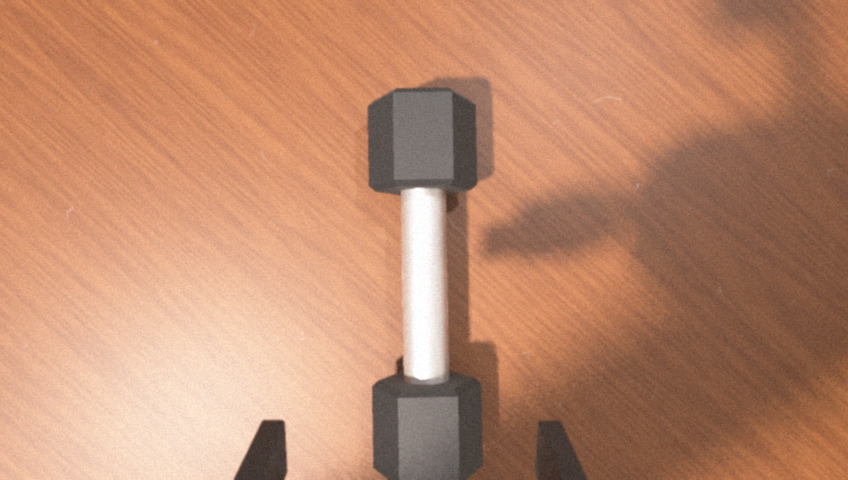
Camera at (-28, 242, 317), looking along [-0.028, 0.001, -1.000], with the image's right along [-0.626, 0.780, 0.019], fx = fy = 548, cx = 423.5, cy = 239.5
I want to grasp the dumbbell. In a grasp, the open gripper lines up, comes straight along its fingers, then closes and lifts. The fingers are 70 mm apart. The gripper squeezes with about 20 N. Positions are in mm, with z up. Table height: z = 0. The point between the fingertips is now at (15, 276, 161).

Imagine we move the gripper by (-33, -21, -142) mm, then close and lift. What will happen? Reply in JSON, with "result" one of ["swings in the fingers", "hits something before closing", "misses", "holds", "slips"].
{"result": "holds"}

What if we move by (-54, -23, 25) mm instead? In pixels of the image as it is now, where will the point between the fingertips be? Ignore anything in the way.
(476, 245)
